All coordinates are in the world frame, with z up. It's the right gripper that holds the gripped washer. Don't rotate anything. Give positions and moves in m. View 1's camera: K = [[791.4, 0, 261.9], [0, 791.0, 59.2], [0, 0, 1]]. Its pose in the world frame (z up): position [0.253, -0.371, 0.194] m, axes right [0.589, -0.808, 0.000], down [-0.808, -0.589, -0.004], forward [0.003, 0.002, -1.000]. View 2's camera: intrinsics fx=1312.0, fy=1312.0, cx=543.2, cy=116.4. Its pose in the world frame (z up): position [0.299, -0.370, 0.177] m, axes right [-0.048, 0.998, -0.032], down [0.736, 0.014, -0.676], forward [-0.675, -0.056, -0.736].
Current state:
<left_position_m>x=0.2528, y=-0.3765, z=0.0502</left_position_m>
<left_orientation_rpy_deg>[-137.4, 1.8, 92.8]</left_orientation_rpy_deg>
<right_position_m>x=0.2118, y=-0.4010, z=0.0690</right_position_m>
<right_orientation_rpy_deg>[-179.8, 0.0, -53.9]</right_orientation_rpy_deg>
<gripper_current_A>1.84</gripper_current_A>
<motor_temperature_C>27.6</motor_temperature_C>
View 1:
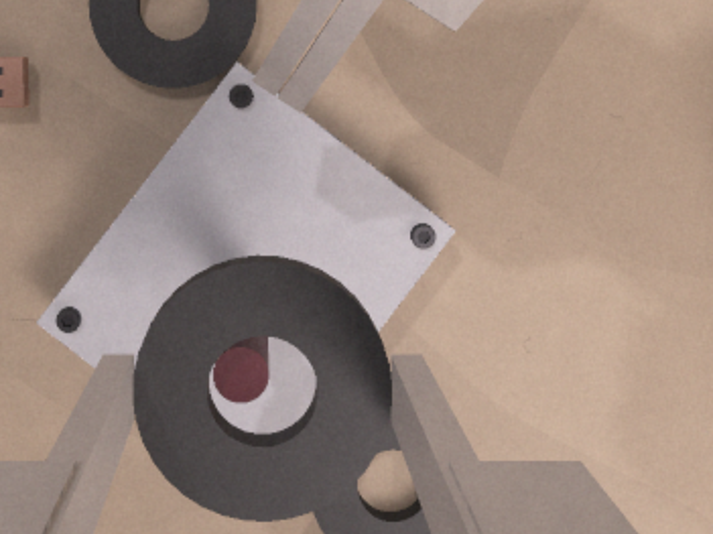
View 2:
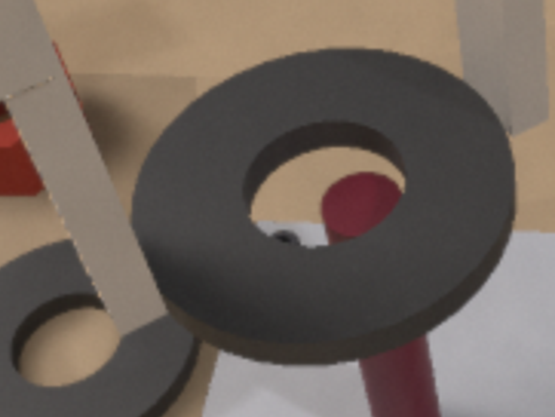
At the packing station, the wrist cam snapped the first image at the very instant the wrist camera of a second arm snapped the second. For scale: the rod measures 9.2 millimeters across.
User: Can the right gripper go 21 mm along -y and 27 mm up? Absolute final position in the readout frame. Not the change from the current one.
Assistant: x=0.2118, y=-0.4220, z=0.0960
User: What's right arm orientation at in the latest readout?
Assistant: [-179.8, 0.0, -53.9]
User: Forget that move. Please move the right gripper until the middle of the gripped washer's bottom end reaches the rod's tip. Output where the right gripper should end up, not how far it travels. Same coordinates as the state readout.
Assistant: x=0.2098, y=-0.3981, z=0.0673
